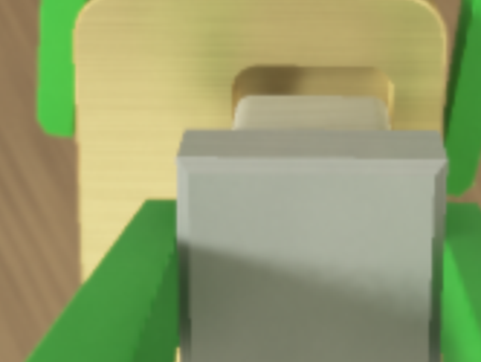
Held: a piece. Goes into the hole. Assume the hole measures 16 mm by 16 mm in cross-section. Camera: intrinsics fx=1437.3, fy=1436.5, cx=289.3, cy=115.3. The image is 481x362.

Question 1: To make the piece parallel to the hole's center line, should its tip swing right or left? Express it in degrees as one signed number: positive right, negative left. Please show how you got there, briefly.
Tip at [311, 168]
20 mm back along its center line: [310, 244]
If it were straight, that would be at [310, 244]
The difference has a component of 0.0 px left
At about 12.3 px/mm, that's 0.0 / 12.3 = 0.0 mm
Its tail end leans asin(0.0 / 20) = 0° that way
Answer: 0

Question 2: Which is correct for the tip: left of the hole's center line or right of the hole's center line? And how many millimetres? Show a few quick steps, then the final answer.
Tip at [311, 168], hole at [311, 143]
Gap along the axis ≈ 8.3 mm
Pushed straight in, it lands at [311, 143]
Its miss has a component of 0.0 px right
Scale that way ≈ 9.98 px/mm
Offset = 0.0 / 9.98 = 0.0 mm
Answer: 0.0 mm

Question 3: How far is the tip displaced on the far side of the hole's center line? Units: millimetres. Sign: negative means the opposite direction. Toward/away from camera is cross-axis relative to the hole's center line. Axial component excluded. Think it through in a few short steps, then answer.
Tip at [311, 168], hole at [311, 143]
Gap along the axis ≈ 8.3 mm
Pushed straight in, it lands at [311, 143]
Its miss has a component of 0.0 px farther from the camera
Scale that way ≈ 9.54 px/mm
Offset = 0.0 / 9.54 = 0.0 mm
Answer: 0.0

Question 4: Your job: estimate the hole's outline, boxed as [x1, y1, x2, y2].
[231, 65, 393, 219]

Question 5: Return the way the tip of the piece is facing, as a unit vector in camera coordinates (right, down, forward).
[0.02, -0.27, 0.96]

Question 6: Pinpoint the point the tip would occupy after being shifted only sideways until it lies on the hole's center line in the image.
[311, 168]

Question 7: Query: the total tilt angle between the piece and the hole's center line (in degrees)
0°
